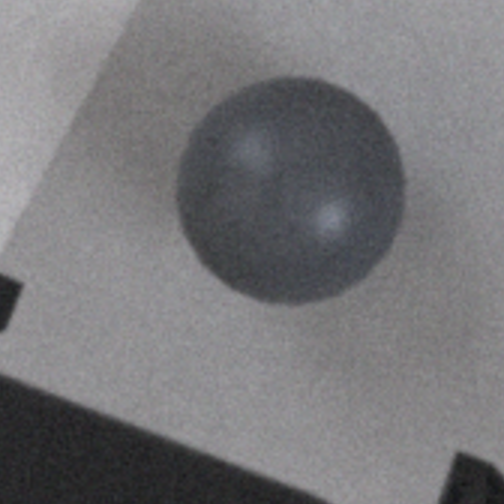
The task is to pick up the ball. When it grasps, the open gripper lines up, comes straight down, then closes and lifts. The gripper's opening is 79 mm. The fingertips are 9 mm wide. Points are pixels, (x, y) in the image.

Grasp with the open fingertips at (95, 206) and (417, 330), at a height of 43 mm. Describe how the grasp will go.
It slips out as the fingers close.
